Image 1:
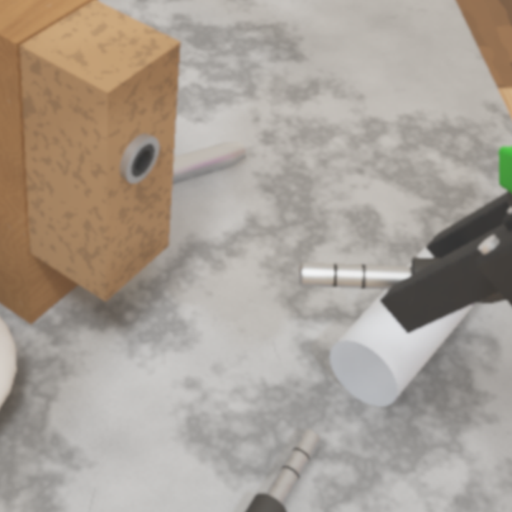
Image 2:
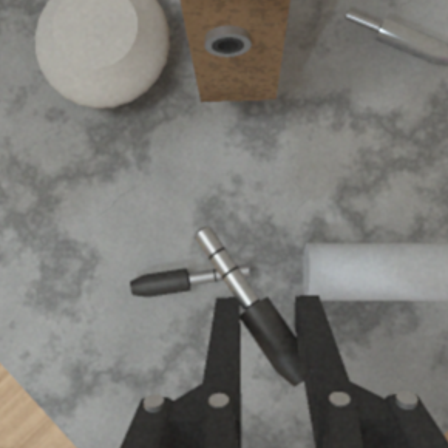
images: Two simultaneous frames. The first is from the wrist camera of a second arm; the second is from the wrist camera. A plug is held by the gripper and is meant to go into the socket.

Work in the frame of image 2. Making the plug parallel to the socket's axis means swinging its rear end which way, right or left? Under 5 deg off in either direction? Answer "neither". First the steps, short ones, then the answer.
Tip at [201, 230]
50 mm back along its center line: [289, 359]
If it were straight, that would be at [204, 385]
The difference has a component of 85.1 px right
At about 3.17 px/mm, that's 85.1 / 3.17 = 26.8 mm
Its rear end leans asin(26.8 / 50) = 32° that way, so its tip points left
=> Left
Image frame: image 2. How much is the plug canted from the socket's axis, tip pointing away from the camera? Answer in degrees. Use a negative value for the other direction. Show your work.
If it were straight, the plug would be seen about 81° from end-on
It's seen about 75° from end-on
Its rear end leans 81 - 75 = 6° towards the camera, so its tip points away from the camera
=> +6
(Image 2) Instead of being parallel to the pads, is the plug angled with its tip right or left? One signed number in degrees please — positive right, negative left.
-33
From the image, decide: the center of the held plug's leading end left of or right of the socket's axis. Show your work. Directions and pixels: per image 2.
Tip at [201, 230], socket at [227, 45]
Gap along the axis ≈ 61.9 mm
Pushed straight in, it lands at [197, 43]
Its miss has a component of 30.1 px left
Scale that way ≈ 3.02 px/mm
Offset = 30.1 / 3.02 = 10.0 mm
=> Left
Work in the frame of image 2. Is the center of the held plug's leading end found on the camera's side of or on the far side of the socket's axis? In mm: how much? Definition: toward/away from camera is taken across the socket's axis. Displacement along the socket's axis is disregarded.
1.7 mm to the camera's side
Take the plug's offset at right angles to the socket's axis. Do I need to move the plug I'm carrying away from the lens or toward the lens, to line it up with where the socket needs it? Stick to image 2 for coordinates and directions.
I need to move it away from the lens.
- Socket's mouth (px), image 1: [143, 160]
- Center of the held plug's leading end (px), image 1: [299, 273]
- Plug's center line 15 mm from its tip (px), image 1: [355, 276]
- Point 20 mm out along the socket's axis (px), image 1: [196, 190]
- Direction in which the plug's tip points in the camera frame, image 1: [-1.00, -0.03, 0.06]
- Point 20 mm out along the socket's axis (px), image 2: [229, 104]
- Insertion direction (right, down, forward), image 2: [-0.02, -1.00, 0.05]
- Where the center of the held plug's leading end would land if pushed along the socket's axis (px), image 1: [121, 171]
